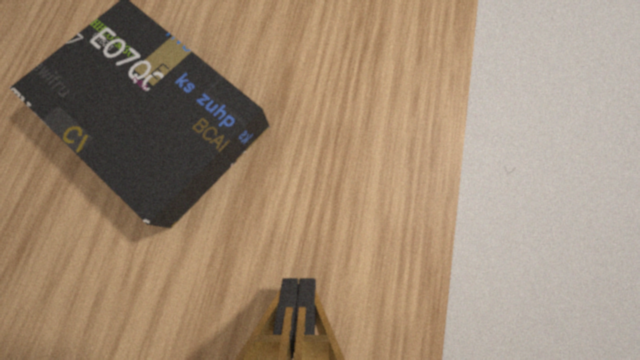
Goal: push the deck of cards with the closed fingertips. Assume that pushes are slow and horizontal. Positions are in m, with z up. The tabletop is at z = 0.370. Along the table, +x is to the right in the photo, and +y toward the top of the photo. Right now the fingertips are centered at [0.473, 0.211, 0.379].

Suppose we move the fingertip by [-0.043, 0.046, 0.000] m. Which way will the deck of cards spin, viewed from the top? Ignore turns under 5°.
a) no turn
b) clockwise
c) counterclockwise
a

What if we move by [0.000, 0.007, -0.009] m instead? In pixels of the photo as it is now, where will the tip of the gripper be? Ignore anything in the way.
[301, 264]
